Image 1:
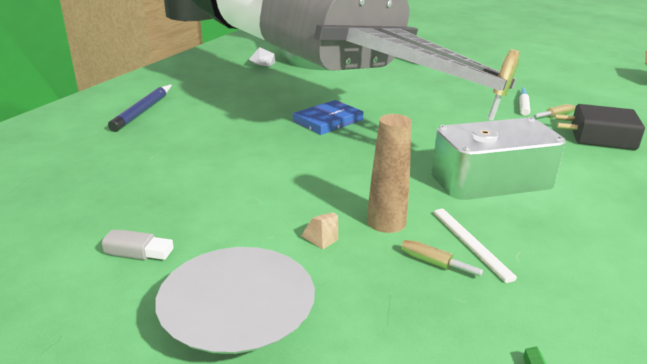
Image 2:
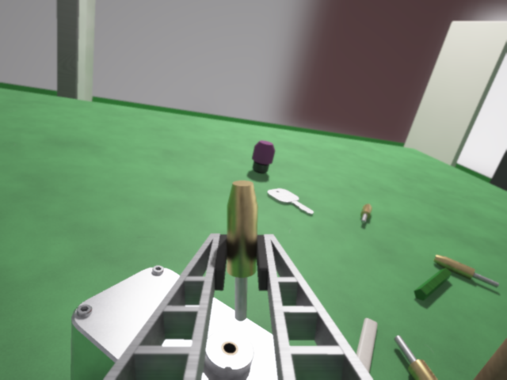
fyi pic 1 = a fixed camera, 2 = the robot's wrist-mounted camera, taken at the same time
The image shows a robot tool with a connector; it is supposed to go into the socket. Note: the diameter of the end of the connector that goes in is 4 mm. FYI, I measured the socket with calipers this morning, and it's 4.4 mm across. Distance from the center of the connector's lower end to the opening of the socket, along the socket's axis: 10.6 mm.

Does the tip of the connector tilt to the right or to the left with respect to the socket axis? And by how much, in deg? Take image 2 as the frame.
Right, 11.1 deg

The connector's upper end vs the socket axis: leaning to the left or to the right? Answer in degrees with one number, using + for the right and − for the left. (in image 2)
-11.1

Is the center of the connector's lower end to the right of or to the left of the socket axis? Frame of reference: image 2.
Right

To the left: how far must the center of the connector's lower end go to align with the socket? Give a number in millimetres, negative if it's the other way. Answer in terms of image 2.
1.2

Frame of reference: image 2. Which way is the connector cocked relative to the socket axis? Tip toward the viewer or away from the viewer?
Toward

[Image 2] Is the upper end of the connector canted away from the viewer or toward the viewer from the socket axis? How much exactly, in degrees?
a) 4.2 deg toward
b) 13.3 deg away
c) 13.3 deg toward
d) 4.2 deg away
d

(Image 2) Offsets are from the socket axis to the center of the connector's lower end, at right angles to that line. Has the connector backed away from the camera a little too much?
Yes

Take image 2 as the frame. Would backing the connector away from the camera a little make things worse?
Yes
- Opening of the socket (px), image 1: [485, 132]
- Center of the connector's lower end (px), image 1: [490, 119]
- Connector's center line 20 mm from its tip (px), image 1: [500, 90]
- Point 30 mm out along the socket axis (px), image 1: [492, 89]
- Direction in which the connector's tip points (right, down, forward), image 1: [-0.21, 0.88, 0.42]
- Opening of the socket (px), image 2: [229, 348]
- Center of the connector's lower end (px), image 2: [240, 318]
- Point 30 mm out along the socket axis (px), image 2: [247, 274]
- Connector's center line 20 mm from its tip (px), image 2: [241, 264]
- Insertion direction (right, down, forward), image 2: [-0.21, 0.91, 0.37]
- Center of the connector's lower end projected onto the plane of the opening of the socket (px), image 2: [234, 342]
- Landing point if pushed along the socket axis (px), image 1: [487, 134]

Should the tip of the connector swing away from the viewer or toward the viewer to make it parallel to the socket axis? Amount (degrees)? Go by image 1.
Away, 7.1 deg

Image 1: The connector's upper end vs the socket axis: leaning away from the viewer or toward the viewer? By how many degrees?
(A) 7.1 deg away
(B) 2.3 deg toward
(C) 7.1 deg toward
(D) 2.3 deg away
A
